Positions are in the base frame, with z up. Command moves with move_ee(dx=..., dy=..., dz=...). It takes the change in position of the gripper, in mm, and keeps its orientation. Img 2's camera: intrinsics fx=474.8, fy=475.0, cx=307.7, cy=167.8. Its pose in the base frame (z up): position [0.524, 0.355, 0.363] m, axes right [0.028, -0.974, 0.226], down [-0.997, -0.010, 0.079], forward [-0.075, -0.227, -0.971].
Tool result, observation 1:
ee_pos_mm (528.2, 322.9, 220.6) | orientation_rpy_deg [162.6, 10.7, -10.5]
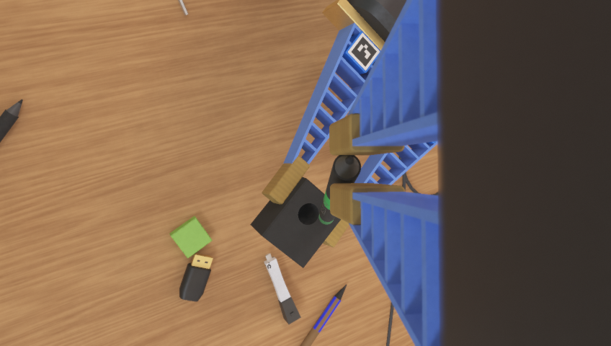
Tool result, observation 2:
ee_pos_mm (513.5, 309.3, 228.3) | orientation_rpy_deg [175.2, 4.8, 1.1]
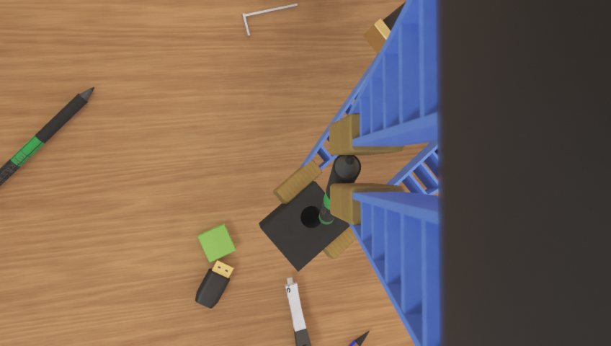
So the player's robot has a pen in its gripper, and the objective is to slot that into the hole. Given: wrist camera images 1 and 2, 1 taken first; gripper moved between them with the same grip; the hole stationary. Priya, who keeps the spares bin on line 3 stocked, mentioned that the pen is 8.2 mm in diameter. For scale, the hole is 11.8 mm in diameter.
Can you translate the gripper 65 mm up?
move_ee(dx=0.0, dy=0.0, dz=65.0)

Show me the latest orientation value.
[175.2, 4.8, 1.1]

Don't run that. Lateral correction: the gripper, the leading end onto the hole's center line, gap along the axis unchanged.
move_ee(dx=-0.2, dy=7.6, dz=-0.6)
